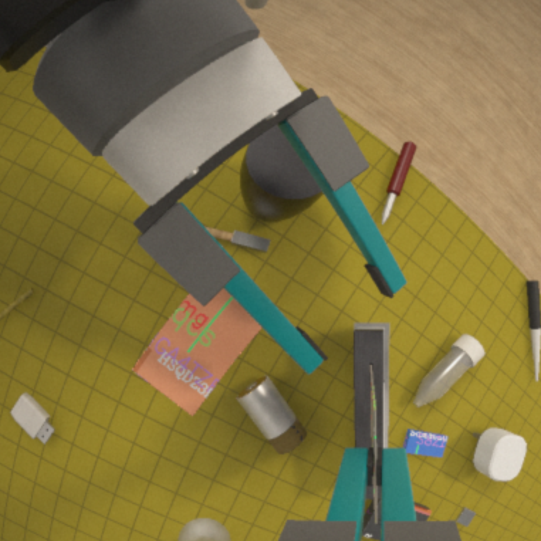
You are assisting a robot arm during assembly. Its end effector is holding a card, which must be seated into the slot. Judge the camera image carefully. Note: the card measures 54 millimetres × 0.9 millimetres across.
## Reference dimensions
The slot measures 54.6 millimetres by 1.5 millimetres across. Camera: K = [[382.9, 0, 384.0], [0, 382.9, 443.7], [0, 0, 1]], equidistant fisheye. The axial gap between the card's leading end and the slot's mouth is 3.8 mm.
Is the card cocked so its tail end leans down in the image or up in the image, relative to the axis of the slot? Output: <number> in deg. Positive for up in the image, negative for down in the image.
-5
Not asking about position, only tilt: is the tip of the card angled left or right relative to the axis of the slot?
left
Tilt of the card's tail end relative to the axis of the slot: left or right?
right
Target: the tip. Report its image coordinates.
(371, 406)
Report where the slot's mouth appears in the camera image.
(371, 405)
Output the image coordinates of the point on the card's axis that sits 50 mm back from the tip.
(373, 438)
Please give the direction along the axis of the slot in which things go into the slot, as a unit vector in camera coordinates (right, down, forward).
[0.00, -0.33, 0.94]
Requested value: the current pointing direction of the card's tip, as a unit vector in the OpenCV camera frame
[-0.05, -0.41, 0.91]
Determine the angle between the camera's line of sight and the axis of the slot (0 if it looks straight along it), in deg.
14 degrees
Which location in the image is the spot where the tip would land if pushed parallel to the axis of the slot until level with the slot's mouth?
(371, 405)
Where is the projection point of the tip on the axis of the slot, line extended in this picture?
(371, 407)
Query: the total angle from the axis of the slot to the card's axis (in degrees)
5 degrees
